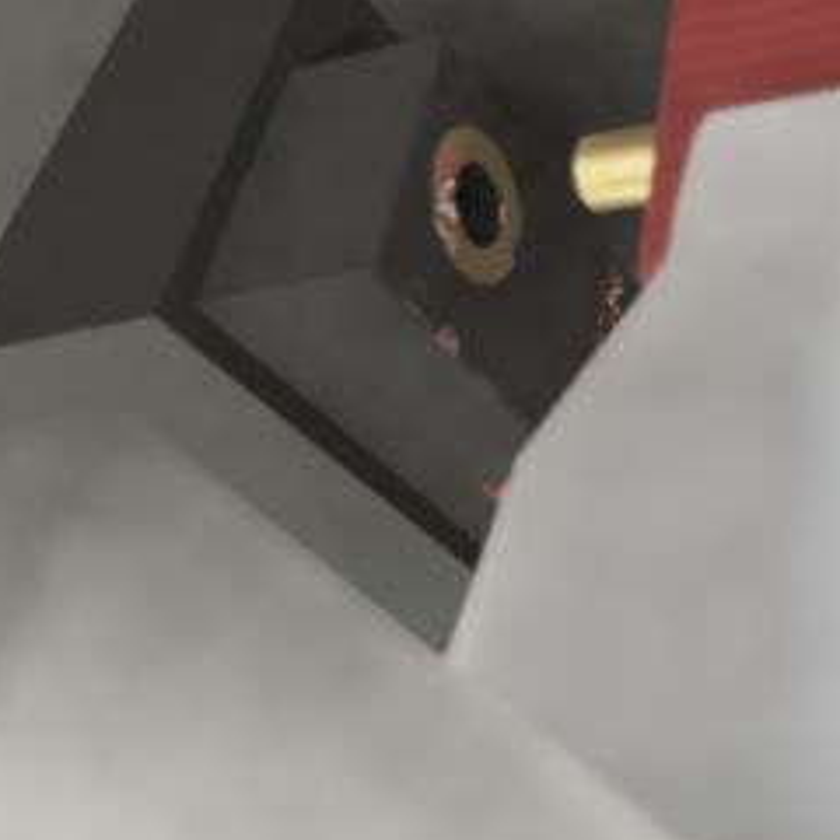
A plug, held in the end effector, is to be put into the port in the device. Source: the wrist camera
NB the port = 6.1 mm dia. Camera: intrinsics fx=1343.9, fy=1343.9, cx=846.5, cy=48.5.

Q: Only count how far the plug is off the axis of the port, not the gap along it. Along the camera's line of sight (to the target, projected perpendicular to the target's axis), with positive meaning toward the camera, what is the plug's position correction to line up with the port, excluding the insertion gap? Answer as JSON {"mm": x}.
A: {"mm": 5.0}
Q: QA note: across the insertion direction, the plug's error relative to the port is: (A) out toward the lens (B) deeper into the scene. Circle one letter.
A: B
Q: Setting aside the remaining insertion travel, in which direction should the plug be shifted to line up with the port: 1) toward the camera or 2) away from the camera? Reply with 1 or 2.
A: 1
